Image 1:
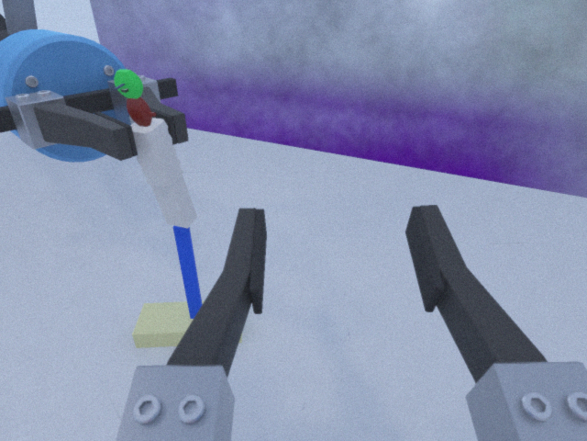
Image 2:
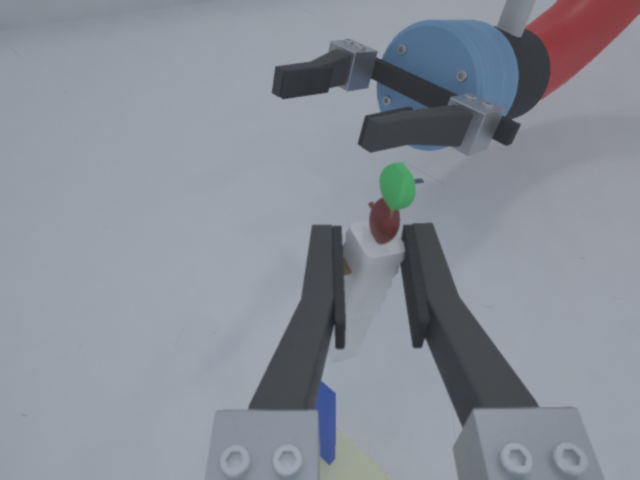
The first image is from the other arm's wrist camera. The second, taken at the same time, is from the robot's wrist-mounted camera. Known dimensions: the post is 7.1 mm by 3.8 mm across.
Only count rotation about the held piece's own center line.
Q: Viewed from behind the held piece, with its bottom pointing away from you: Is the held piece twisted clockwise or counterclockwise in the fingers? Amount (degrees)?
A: counterclockwise, 21°
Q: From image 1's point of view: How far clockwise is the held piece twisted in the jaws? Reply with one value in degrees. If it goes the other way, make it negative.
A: -21
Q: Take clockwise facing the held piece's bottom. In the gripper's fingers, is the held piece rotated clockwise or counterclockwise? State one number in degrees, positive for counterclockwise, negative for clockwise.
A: -21
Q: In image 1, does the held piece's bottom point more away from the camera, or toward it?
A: away
